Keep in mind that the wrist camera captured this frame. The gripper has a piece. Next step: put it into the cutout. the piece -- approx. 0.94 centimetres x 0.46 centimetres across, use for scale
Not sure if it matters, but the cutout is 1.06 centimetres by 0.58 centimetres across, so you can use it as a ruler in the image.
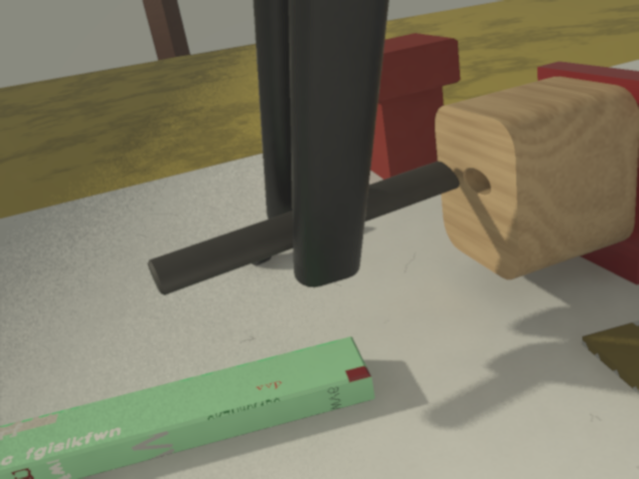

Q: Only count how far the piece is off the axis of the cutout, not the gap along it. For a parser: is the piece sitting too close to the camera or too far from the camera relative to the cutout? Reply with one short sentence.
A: It is too far from the camera.
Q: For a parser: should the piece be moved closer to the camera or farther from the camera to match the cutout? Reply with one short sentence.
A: It should be moved closer to the camera.
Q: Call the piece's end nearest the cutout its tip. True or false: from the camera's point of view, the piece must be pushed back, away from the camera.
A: False
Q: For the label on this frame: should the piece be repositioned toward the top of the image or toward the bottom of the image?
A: Bottom
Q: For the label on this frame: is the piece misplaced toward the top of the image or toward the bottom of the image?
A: Top
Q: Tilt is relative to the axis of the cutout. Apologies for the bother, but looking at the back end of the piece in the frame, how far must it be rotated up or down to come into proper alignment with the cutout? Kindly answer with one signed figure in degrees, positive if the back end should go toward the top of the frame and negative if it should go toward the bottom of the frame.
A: +3°
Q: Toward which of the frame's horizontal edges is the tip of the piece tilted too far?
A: Toward the top edge
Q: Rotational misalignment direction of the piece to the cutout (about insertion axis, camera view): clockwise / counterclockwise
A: clockwise
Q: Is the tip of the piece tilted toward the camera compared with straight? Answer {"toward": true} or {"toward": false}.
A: {"toward": false}
